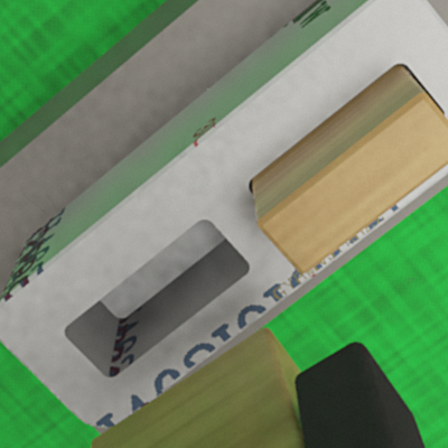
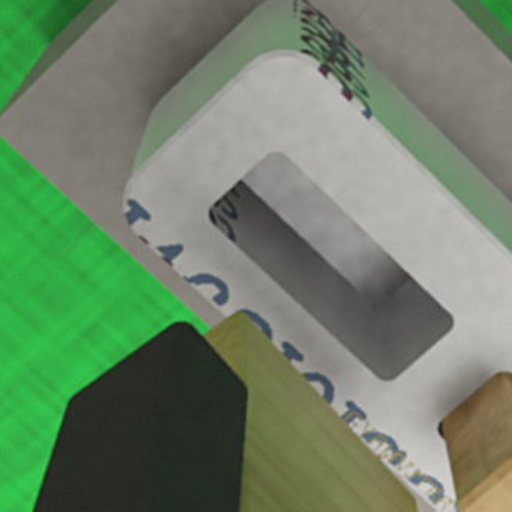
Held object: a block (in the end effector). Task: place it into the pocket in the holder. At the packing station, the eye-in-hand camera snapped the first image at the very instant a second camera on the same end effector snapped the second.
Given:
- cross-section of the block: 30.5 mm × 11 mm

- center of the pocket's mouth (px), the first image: (156, 300)
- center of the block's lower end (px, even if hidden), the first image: (198, 409)
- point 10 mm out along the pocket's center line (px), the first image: (152, 329)
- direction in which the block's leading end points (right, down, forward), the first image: [-0.09, -0.22, 0.97]
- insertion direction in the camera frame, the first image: [-0.01, -0.26, 0.96]
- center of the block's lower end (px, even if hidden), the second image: (290, 433)
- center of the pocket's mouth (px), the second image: (333, 269)
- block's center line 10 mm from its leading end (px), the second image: (295, 495)
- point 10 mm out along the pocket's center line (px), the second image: (335, 306)
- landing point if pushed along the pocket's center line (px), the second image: (292, 326)
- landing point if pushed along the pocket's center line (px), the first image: (199, 329)
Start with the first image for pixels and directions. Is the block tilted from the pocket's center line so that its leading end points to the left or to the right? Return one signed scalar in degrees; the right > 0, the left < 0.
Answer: -4
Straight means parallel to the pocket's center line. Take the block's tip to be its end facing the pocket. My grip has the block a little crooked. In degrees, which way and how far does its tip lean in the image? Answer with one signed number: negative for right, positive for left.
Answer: 4°
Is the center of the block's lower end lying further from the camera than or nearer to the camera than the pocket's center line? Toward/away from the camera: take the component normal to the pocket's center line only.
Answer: further
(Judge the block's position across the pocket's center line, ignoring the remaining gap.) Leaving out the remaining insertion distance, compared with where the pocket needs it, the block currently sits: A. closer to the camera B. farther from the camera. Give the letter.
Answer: B
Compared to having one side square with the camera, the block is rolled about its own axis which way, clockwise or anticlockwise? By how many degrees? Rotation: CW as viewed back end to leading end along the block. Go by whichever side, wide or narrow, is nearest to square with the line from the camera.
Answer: anticlockwise, 28°
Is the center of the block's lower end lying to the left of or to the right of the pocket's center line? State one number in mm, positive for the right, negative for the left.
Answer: 7.5
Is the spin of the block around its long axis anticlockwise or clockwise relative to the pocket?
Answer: clockwise
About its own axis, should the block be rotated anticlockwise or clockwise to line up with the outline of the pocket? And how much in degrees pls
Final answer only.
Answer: anticlockwise, 6°
